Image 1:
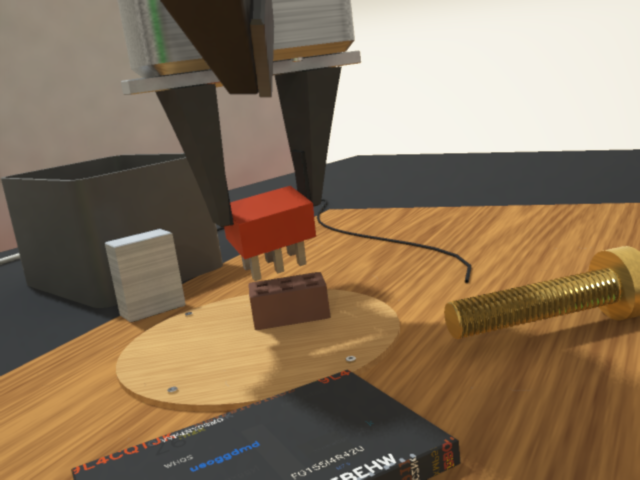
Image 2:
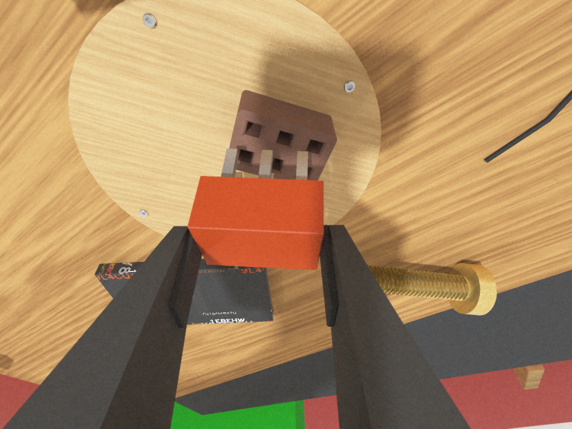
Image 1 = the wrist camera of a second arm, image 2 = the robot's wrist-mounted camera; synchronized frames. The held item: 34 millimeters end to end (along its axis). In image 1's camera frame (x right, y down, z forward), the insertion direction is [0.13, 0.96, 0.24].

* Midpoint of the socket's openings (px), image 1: (286, 284)
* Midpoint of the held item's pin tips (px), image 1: (274, 265)
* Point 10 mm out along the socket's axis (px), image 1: (283, 265)
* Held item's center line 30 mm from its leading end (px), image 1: (267, 211)
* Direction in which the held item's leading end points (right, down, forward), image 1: [0.09, 0.88, 0.47]
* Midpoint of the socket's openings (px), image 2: (280, 152)
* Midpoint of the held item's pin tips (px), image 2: (268, 165)
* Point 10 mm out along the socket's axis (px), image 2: (280, 168)
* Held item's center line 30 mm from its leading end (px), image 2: (259, 239)
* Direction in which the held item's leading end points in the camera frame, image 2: [0.06, -0.84, 0.54]
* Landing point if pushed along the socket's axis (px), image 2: (269, 149)
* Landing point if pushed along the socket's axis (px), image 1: (277, 285)
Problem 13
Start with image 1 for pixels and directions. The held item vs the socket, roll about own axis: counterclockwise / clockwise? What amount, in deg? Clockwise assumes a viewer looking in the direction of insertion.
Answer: Counterclockwise, 18.1°
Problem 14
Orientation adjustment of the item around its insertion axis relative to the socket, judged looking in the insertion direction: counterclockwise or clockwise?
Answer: clockwise
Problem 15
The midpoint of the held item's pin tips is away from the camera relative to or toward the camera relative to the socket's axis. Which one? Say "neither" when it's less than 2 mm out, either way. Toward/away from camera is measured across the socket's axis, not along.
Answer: neither
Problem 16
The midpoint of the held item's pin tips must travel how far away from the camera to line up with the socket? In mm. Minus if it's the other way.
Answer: 0
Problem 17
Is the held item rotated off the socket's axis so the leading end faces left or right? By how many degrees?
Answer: Left, 0.6°
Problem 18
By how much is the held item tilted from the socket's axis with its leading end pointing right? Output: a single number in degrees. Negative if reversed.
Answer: -0.6
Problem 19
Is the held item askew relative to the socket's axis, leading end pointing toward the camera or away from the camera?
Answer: Away
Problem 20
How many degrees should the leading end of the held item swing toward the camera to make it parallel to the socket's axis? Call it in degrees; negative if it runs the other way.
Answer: 14.6
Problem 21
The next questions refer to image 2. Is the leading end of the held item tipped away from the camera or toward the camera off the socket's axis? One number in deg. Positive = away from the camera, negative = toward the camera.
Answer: -14.2
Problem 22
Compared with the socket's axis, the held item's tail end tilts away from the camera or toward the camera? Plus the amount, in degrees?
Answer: Away, 14.2°
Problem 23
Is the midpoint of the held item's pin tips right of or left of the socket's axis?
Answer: Left
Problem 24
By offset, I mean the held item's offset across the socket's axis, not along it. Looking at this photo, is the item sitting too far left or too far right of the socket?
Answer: It's sitting too far left.
